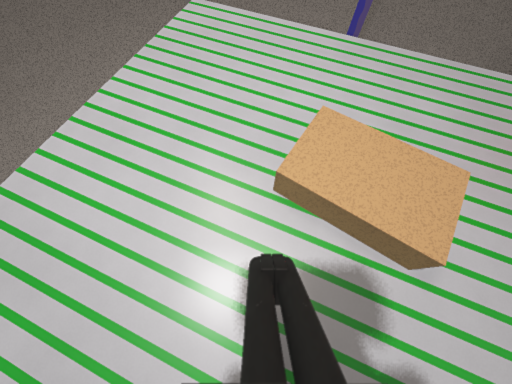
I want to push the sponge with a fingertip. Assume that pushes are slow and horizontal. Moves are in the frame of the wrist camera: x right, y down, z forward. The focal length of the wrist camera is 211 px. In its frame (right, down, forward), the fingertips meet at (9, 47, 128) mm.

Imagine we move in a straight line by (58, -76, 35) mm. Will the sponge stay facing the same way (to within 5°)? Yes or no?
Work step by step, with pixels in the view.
The push goes from (271, 268) to (343, 153).
In the view, it goes mostly up.
The center of mass is at (362, 182). Projected to the push's height, it's at (357, 187).
The push's line passes left of the center of mass.
Pushing up, left of the center of mass, turns it clockwise.
Answer: No
